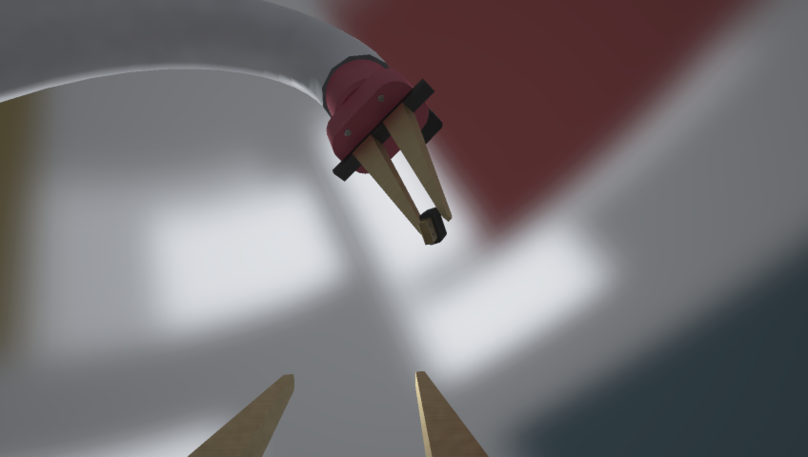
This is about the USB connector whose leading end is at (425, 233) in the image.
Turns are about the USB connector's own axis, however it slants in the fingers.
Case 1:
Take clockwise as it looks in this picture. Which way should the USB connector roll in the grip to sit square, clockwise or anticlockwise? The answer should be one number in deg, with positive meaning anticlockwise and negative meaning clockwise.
+24
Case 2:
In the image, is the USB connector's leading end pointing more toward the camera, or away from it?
Toward
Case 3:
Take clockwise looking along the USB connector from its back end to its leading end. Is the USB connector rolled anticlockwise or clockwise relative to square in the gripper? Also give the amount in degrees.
Anticlockwise, 24 deg
